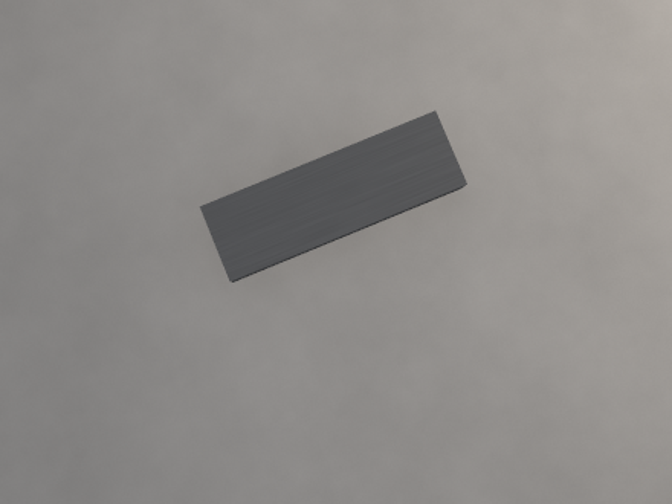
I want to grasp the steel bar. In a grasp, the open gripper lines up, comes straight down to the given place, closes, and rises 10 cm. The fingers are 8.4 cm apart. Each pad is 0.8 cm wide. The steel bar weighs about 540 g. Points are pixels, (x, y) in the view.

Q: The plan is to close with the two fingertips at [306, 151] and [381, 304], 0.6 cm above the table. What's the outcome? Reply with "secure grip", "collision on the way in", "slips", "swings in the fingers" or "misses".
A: secure grip
